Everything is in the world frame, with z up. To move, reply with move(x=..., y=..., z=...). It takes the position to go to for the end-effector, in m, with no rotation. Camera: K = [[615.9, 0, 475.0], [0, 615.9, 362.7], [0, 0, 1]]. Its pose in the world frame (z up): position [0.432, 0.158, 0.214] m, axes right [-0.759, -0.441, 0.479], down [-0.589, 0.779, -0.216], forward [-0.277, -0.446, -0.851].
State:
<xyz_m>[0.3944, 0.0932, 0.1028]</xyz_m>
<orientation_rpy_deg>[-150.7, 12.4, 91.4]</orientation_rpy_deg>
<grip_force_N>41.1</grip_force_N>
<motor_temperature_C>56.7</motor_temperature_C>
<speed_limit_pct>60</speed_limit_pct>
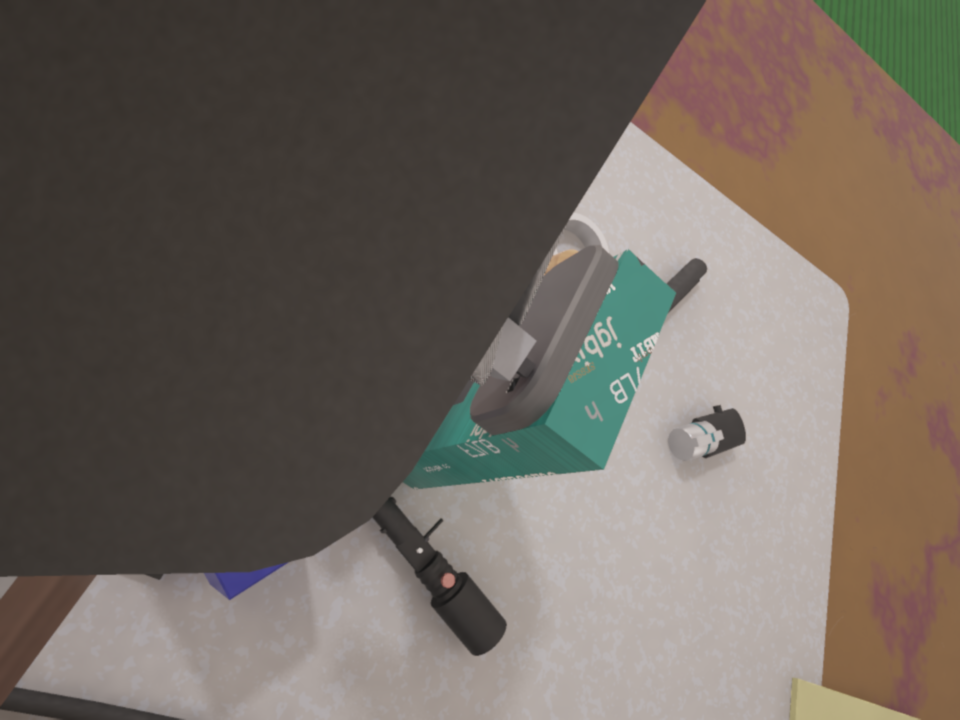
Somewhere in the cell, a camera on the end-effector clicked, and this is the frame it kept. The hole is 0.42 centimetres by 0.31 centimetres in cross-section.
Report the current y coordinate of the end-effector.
0.0932 m

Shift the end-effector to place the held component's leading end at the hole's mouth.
move(x=0.3938, y=0.0950, z=0.0968)
